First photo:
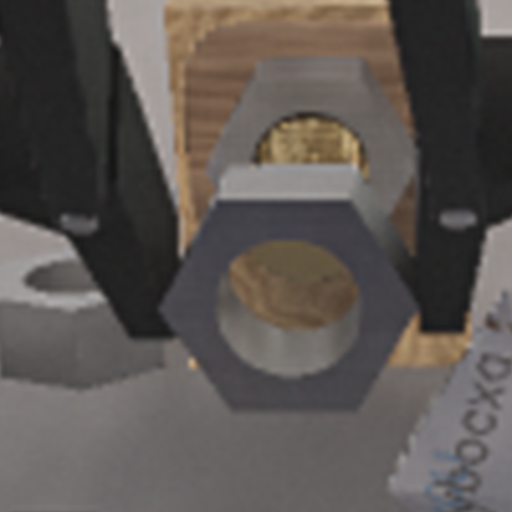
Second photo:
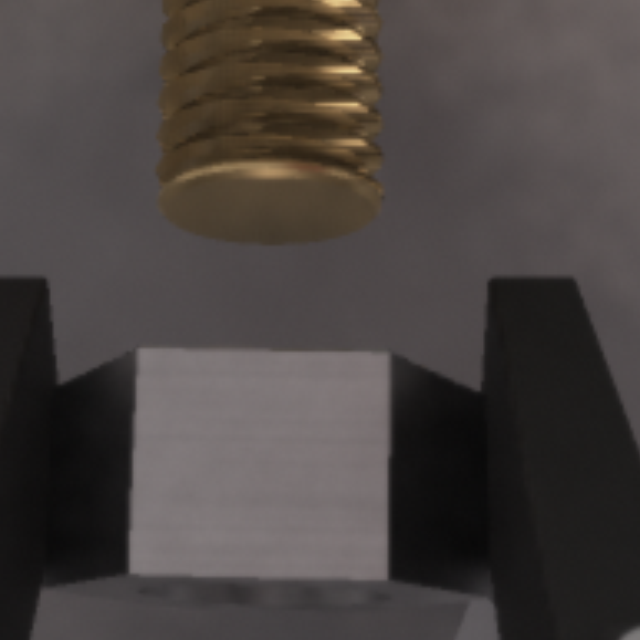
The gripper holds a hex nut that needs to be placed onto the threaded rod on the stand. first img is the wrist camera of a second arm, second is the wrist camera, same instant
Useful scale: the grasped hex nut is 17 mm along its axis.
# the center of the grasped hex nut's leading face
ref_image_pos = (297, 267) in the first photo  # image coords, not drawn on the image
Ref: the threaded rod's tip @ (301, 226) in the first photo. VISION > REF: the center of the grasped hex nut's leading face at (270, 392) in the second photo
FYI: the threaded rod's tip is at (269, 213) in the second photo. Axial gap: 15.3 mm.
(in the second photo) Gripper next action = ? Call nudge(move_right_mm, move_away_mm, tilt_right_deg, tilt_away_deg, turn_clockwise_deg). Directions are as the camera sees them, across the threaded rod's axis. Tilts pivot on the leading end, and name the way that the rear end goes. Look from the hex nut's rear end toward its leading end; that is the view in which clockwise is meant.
nudge(-0.2, -1.3, 1, 0, 0)
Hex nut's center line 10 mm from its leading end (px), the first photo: (292, 291)
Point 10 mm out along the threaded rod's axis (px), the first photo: (298, 248)
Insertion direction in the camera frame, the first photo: [-0.02, -0.46, 0.89]
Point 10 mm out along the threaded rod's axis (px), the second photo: (268, 326)
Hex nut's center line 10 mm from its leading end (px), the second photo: (267, 511)
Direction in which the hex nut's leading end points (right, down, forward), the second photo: [0.02, -0.95, 0.30]
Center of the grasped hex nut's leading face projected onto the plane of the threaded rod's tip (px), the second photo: (271, 217)
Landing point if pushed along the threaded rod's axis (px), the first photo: (302, 234)
